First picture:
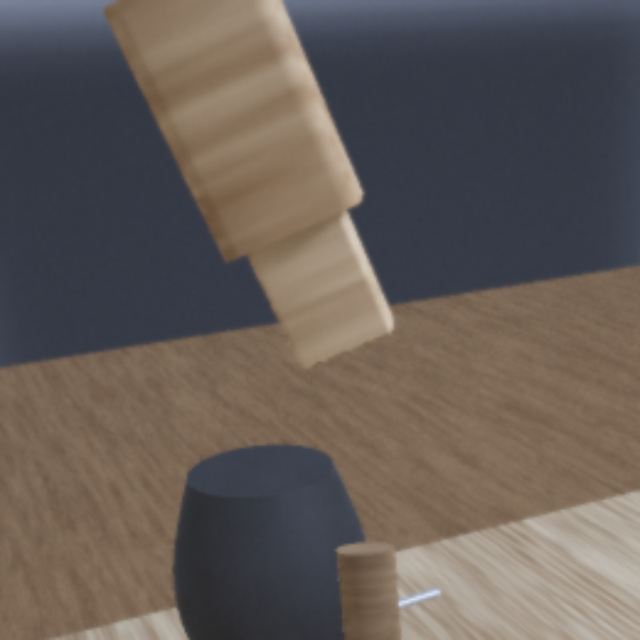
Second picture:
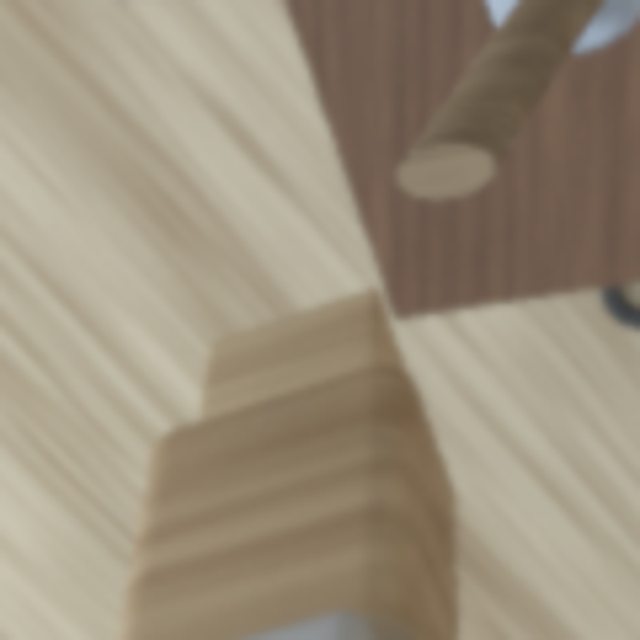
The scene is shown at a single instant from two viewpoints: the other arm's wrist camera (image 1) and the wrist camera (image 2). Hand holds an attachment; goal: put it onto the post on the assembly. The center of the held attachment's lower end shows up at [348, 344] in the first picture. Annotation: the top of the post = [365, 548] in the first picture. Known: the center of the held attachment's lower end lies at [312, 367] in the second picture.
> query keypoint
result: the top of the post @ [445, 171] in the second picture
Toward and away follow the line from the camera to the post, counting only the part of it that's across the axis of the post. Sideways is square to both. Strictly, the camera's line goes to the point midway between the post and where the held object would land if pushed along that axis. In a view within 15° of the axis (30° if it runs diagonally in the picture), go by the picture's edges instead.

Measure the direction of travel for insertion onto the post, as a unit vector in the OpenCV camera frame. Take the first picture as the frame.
[0.05, 0.89, 0.46]
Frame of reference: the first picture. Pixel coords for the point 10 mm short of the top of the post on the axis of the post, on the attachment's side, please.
[359, 480]
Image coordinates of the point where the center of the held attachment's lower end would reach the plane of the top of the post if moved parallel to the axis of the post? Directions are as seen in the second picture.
[445, 171]
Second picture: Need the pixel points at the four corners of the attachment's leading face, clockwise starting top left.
[206, 341], [377, 284], [416, 394], [250, 447]
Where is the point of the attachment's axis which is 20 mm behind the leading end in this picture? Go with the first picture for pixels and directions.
[277, 188]
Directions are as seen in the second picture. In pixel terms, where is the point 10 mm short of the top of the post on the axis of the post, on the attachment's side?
[401, 236]
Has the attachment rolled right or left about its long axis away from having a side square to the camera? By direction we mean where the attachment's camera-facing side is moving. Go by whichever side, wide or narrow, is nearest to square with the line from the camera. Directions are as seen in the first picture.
Left
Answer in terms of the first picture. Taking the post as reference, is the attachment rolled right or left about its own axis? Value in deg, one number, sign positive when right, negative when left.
0
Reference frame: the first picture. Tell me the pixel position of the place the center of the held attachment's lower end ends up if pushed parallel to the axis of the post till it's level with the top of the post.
[365, 548]
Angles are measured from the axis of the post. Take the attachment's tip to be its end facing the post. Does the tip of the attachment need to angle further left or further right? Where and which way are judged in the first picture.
Further left
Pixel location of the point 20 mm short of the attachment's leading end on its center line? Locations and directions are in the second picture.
[300, 517]
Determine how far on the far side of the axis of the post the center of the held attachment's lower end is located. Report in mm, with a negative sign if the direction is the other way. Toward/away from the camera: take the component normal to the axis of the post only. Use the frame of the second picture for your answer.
0
